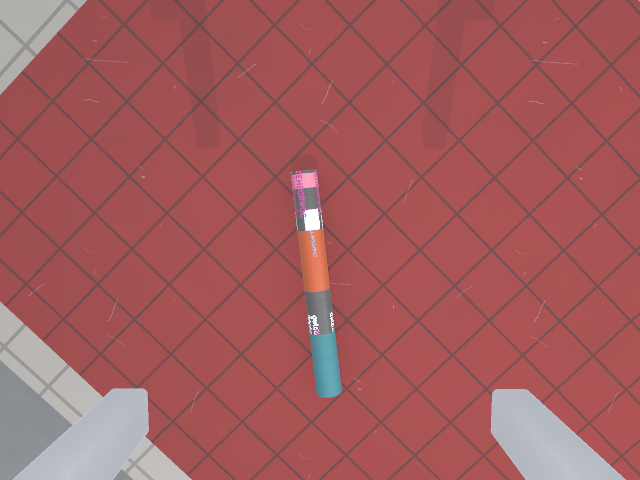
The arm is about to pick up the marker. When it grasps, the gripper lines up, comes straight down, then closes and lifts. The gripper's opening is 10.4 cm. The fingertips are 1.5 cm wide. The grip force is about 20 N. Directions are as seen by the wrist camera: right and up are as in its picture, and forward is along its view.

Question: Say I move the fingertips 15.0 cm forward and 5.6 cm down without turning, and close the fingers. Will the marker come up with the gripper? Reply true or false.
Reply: false
